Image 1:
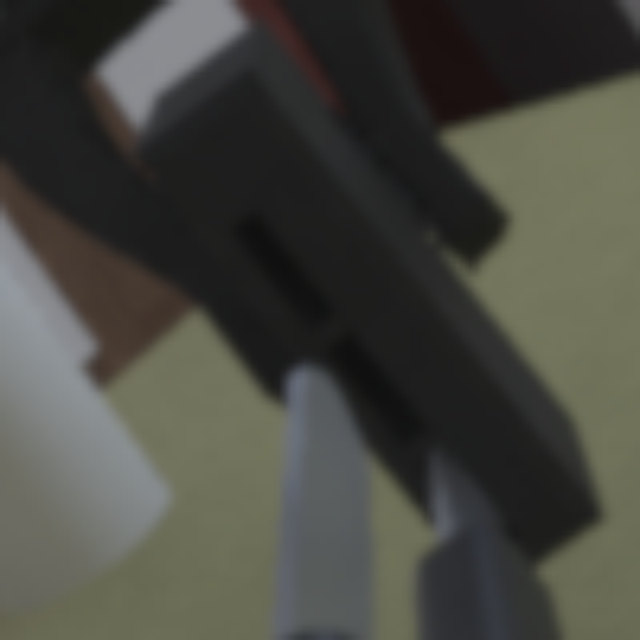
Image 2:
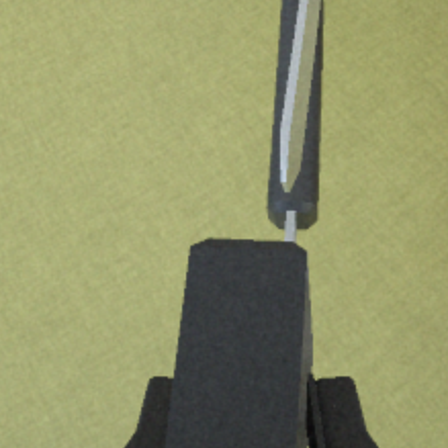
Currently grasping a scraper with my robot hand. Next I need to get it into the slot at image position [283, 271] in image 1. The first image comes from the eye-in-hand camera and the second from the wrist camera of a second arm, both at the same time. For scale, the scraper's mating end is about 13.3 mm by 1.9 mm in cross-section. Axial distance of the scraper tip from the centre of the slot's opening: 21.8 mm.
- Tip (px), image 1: (332, 391)
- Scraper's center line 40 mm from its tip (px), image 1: (327, 570)
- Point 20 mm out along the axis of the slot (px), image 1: (279, 321)
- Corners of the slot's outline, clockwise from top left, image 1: (229, 229), (256, 210), (337, 313), (310, 332)
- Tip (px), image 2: (285, 187)
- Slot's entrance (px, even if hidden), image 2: (275, 277)
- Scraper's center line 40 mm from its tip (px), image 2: (306, 34)
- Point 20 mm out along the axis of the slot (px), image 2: (282, 175)
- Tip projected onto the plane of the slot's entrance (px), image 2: (278, 292)
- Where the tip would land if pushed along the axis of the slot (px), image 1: (332, 332)
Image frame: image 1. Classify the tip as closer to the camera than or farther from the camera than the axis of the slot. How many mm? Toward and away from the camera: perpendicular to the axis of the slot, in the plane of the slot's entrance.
Farther, 7 mm
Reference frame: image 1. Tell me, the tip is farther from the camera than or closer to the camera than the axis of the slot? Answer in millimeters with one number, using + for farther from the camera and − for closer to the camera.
7
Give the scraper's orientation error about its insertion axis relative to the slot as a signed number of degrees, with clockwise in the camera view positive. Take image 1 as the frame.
7.5°
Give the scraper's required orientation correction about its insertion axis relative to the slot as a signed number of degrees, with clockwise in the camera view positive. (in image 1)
-7.5°
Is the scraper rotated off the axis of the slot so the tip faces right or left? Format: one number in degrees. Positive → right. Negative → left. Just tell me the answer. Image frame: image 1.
0.2
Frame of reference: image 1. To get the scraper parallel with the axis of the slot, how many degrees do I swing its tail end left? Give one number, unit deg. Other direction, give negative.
-0.2
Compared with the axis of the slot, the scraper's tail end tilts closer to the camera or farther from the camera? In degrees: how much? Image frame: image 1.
Farther, 5.5 degrees
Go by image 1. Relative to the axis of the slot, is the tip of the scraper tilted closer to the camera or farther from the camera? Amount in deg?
Closer, 5.5 degrees
